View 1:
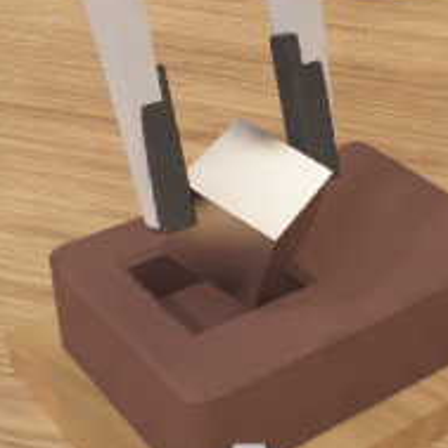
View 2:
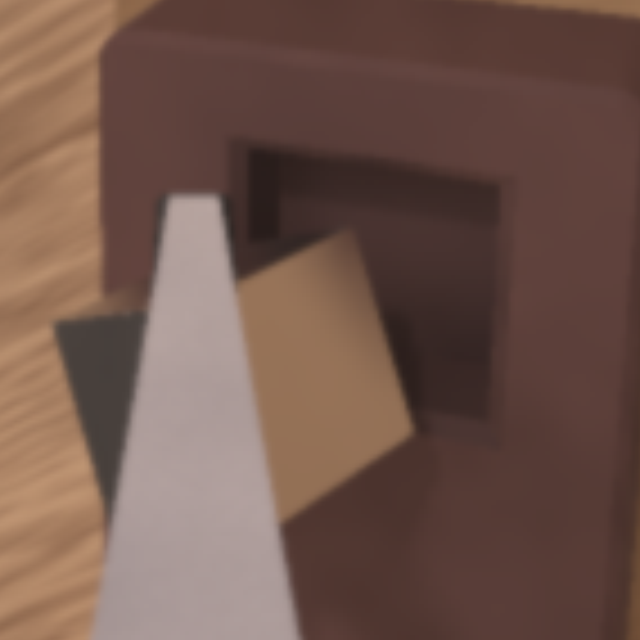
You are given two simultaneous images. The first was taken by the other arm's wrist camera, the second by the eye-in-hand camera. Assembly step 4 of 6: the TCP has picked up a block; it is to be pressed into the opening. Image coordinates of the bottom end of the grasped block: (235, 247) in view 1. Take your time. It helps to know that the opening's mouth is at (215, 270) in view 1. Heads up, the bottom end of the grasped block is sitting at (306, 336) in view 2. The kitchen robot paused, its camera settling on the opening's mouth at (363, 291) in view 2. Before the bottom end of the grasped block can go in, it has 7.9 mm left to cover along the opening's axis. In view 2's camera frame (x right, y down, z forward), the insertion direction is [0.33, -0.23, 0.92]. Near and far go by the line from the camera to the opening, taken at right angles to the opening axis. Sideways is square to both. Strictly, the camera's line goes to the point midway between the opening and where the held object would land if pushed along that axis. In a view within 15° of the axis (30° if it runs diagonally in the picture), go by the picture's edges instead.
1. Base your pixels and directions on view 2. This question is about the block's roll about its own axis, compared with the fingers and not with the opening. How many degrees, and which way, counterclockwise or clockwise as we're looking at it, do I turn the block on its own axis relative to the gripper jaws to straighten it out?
26 degrees clockwise
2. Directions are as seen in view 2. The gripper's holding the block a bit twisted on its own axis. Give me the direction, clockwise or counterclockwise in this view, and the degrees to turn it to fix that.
Clockwise, 26°
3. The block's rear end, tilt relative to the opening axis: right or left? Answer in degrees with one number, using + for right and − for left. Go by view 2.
-20
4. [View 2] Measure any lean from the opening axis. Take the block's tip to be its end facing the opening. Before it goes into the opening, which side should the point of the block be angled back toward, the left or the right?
It should be angled back toward the left.
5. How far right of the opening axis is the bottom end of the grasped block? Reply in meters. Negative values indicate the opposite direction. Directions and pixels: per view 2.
-0.0029
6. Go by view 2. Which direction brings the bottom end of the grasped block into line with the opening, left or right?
Right
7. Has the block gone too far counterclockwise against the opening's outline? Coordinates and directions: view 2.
Yes
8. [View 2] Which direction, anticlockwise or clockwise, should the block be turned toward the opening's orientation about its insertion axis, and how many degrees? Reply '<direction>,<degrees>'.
clockwise,24
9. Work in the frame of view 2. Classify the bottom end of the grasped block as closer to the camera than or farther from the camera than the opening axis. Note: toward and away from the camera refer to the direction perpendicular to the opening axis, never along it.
Farther
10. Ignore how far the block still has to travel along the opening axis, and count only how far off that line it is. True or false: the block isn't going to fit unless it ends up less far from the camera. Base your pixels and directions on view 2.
True
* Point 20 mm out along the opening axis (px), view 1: (213, 196)
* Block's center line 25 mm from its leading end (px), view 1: (257, 176)
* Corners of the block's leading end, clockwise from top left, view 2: (208, 249), (352, 226), (414, 432), (263, 438)
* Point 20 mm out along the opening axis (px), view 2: (314, 377)
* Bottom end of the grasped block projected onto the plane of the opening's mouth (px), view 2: (325, 304)
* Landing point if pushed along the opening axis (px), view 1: (235, 276)
